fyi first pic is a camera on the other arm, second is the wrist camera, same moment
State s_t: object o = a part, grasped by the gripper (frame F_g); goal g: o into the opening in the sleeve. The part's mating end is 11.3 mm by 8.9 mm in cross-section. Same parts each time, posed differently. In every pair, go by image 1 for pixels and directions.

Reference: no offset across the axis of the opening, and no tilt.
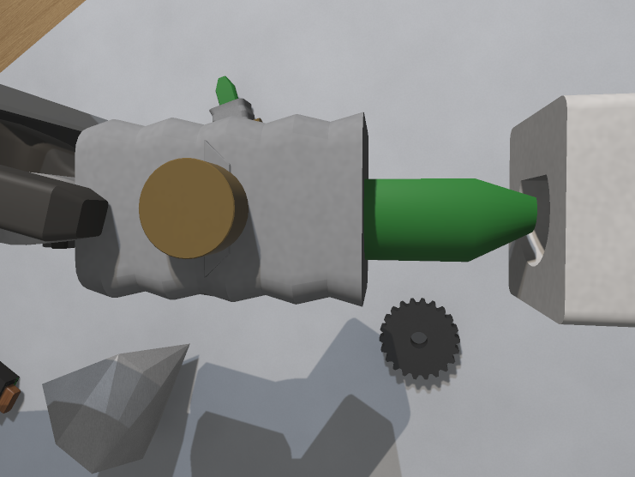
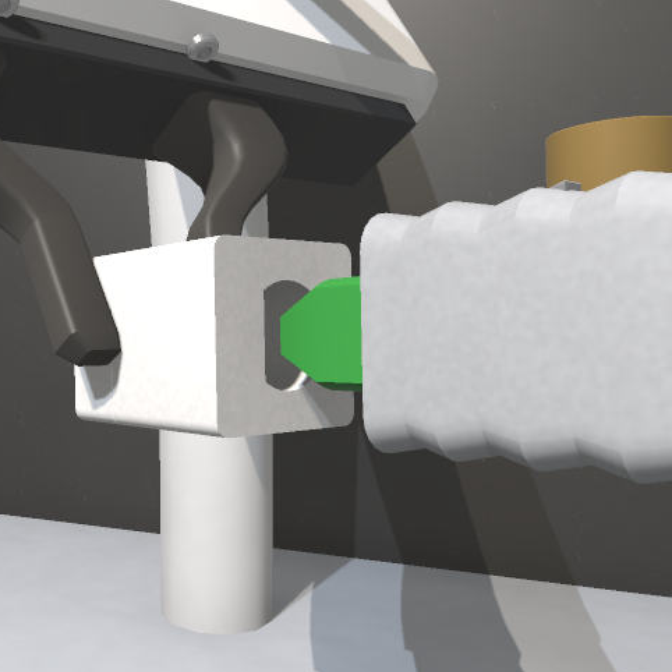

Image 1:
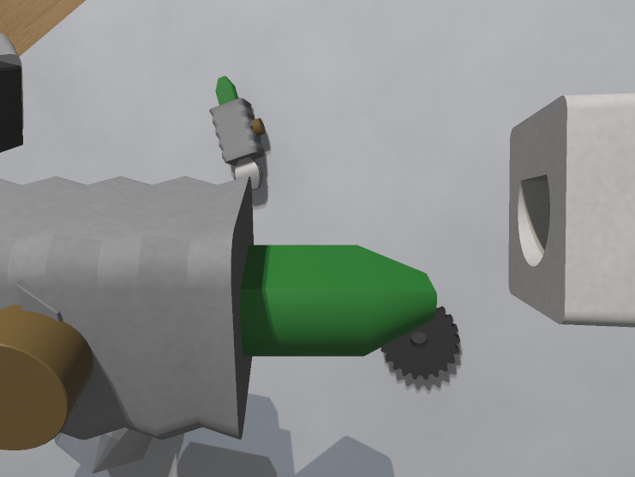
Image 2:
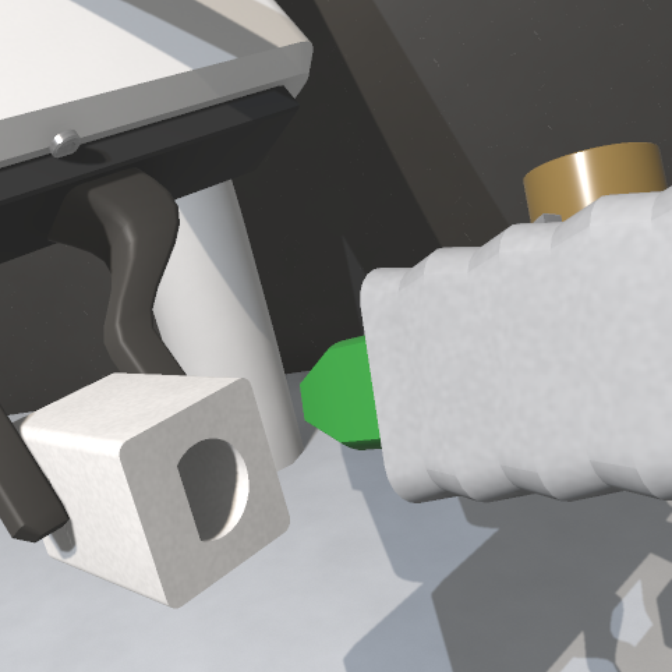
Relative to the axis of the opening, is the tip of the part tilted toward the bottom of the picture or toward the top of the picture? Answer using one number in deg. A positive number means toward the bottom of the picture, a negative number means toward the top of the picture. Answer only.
-1

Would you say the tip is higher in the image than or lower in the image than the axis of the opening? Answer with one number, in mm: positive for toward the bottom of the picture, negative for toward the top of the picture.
8.7

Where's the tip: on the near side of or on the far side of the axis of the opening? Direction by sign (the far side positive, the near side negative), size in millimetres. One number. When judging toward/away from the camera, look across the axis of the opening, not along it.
-7.7

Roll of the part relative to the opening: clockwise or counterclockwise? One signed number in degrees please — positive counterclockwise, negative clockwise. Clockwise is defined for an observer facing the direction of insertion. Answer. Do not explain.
-20
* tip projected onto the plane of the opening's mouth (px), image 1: (557, 299)
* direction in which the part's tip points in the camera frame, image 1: [1.00, 0.00, 0.00]
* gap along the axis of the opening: 11.3 mm
